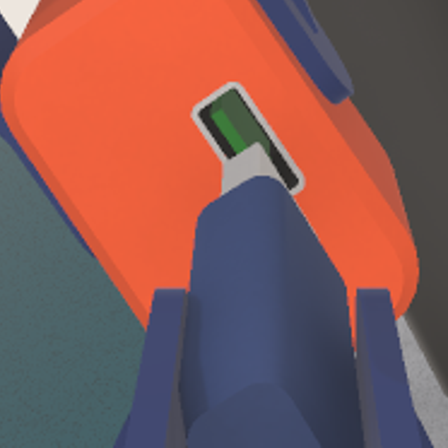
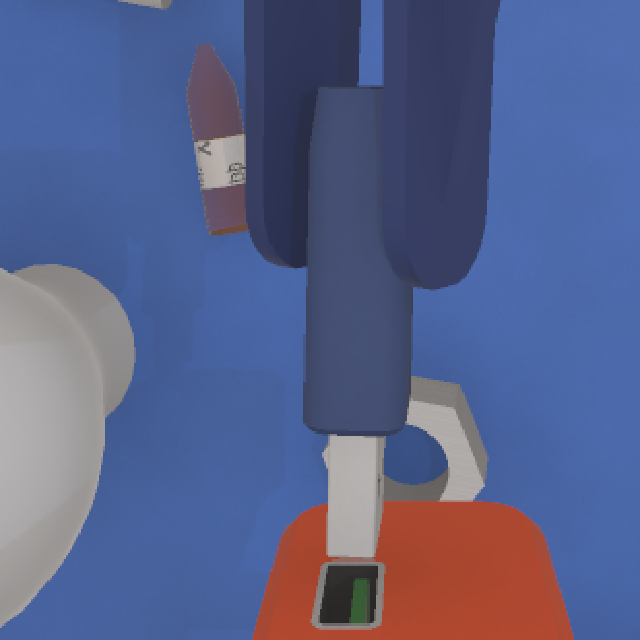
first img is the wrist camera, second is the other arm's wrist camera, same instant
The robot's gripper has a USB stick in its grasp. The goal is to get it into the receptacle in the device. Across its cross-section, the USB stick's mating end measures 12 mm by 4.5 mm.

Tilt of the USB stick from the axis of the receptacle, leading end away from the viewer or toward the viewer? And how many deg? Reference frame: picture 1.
0 deg

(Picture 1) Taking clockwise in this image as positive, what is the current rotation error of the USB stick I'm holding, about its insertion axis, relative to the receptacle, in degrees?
+2°

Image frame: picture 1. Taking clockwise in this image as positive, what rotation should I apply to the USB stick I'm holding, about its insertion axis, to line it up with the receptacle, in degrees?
-2°

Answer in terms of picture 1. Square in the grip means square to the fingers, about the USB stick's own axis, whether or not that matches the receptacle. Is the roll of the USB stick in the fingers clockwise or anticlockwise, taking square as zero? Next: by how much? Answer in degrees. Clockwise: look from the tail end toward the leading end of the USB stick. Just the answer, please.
32 deg anticlockwise

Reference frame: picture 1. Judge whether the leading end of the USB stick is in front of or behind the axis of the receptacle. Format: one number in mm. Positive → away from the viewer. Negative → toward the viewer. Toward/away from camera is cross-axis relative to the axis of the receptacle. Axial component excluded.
4

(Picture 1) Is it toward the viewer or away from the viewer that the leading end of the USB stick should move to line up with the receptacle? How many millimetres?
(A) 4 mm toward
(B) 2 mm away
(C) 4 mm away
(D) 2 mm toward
A

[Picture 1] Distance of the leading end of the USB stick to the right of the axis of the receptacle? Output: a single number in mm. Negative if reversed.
2

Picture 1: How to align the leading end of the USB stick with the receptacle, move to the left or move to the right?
left

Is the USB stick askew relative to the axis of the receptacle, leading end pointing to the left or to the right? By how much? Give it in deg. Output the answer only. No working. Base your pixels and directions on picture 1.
1 deg right
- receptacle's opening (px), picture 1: [248, 147]
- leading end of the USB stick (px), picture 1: [271, 201]
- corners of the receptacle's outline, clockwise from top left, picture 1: [195, 112], [234, 85], [300, 182], [262, 209]
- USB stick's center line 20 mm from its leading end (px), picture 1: [271, 302]
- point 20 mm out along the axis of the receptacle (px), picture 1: [250, 234]
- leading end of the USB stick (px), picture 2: [356, 533]
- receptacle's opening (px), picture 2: [349, 592]
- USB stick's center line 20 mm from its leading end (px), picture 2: [360, 331]
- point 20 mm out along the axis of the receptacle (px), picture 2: [349, 381]
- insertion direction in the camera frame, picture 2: [0.00, 1.00, 0.01]
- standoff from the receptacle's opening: 4 mm
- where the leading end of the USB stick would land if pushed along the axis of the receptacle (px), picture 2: [356, 571]
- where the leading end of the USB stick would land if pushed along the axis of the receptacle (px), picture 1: [270, 185]

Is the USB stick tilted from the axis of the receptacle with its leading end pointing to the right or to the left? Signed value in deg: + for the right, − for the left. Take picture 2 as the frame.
-1
